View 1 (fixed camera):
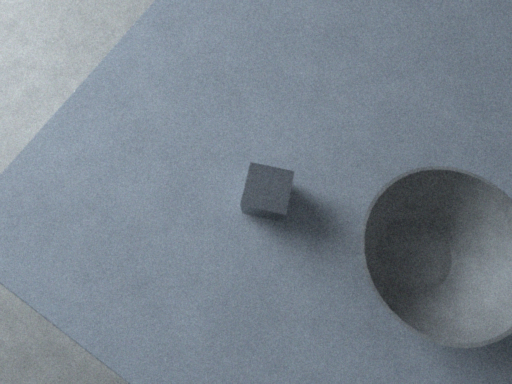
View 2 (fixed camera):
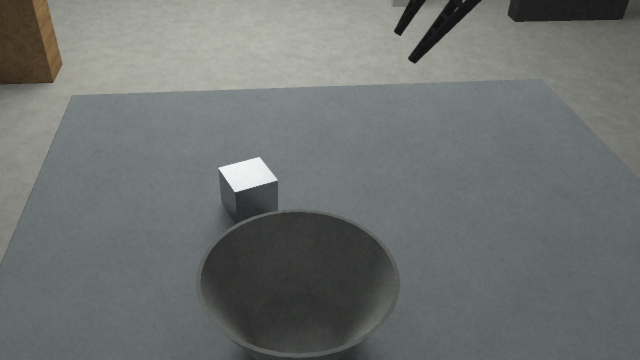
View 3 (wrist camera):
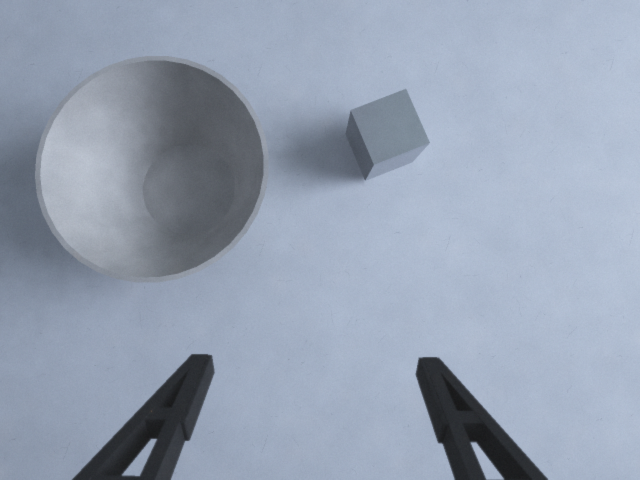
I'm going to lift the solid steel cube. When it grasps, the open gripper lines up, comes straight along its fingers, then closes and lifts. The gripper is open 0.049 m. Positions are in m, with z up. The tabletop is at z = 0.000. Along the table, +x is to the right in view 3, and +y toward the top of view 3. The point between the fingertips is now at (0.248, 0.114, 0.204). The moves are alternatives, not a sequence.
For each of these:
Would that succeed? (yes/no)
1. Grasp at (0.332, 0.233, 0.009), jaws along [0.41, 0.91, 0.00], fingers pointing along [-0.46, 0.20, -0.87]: no
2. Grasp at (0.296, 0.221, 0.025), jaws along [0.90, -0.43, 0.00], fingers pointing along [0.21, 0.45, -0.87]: no
